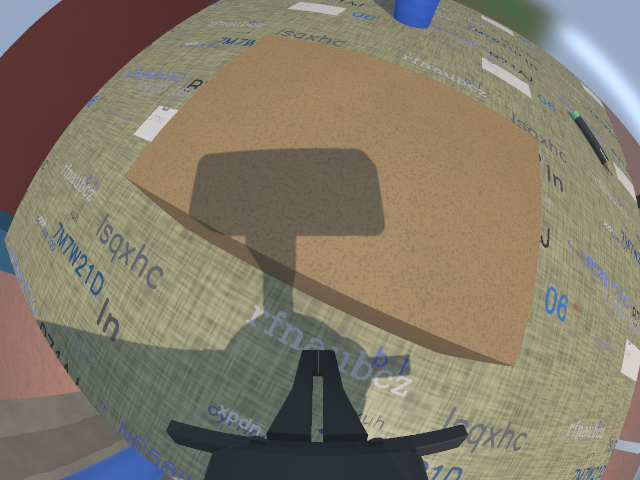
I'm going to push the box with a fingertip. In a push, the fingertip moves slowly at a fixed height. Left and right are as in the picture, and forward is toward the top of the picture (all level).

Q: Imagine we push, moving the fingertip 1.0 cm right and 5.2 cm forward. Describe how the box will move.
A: It slides along with almost no turn.

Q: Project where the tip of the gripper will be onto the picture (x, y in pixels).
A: (338, 248)

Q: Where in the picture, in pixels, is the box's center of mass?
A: (355, 175)
